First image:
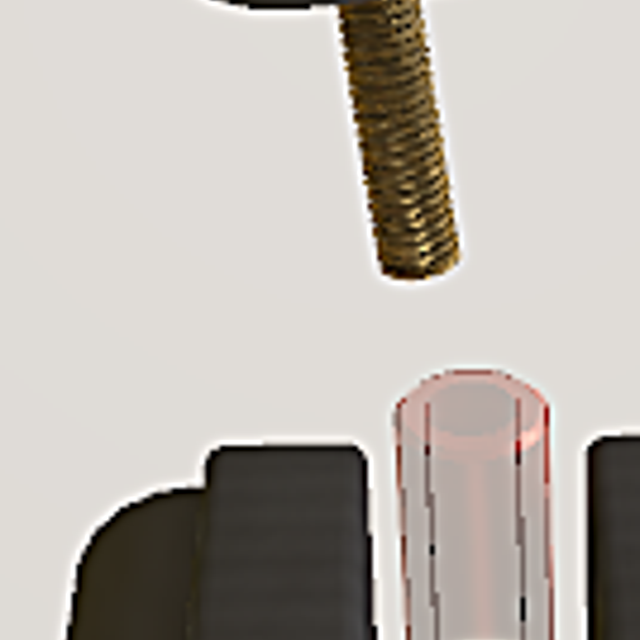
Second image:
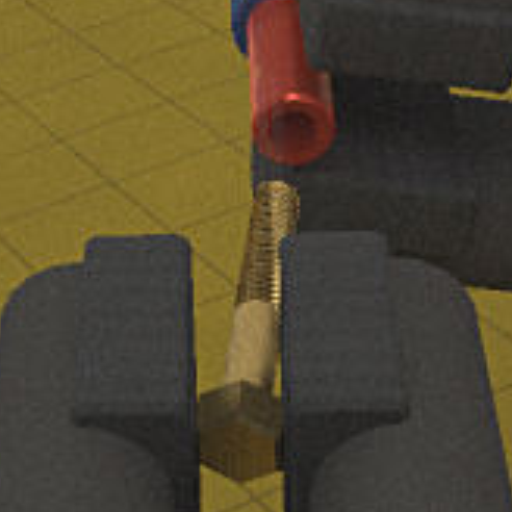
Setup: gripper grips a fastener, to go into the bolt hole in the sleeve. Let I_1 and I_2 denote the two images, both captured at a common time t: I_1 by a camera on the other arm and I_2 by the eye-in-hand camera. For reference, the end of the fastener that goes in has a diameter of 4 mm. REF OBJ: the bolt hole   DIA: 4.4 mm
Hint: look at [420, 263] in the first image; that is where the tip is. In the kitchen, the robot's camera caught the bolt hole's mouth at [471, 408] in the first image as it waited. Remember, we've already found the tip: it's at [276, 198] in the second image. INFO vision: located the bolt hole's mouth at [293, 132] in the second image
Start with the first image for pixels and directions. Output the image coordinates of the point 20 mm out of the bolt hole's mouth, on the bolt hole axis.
[456, 35]
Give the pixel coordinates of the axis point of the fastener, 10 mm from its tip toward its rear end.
[388, 66]
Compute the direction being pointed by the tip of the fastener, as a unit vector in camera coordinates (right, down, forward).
[0.15, 0.94, 0.32]
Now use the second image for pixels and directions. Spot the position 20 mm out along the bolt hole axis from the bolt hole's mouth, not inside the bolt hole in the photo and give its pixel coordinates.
[305, 274]
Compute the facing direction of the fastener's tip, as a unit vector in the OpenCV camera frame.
[0.17, -0.50, 0.85]
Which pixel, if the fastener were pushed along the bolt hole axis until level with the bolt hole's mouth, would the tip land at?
[273, 150]
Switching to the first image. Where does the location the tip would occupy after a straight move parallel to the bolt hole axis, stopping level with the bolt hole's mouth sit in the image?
[426, 392]
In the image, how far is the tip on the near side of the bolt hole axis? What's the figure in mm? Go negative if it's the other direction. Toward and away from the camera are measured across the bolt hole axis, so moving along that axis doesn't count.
-1.5
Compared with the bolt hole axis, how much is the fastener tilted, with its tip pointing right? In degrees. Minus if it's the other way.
6
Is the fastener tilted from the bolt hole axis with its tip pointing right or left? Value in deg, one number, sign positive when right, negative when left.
6
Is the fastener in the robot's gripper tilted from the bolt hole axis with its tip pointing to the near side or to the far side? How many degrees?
7° to the near side
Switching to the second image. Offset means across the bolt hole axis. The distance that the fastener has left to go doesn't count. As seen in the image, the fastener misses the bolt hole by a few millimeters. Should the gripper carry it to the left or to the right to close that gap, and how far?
To the right, 1.9 mm
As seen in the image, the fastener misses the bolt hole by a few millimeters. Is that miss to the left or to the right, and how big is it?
To the left, 1.9 mm
